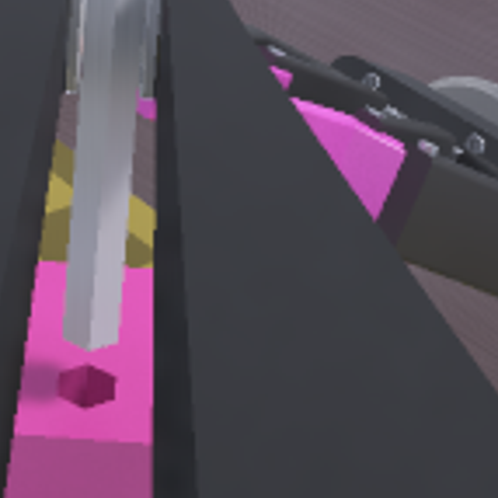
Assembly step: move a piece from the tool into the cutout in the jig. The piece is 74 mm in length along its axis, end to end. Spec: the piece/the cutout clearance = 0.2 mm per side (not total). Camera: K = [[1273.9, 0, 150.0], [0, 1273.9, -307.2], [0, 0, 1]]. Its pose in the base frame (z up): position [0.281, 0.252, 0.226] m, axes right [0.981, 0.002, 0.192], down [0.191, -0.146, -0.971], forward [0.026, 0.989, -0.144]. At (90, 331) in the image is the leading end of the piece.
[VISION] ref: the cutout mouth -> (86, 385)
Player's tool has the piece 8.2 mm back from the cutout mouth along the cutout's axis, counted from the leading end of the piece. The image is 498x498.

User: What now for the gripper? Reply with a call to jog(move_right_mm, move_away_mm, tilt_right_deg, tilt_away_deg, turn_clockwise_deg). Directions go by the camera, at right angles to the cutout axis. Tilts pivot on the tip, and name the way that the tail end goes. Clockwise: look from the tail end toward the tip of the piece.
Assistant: jog(0.0, 0.0, 0, 0, 0)

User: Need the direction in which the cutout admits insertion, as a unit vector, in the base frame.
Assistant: [0.12, 0.00, -0.99]

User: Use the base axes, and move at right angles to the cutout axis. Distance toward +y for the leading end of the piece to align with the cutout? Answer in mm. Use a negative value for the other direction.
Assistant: 0.0

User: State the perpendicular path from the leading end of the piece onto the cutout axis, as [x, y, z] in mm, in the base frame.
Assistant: [0.0, 0.0, 0.0]

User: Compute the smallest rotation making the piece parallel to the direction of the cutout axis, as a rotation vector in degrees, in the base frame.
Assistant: [0, 0, 0]

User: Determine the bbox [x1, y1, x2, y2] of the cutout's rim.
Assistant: [56, 364, 115, 408]

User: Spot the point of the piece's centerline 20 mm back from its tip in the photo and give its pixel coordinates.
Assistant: (100, 196)

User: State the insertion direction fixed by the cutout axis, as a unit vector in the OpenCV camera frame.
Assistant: [-0.08, 0.99, 0.15]

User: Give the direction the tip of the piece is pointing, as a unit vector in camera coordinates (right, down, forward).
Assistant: [-0.08, 0.99, 0.15]

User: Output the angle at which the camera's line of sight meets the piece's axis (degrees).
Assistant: 55°

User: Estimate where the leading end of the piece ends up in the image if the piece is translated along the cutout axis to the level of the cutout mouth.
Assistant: (86, 385)
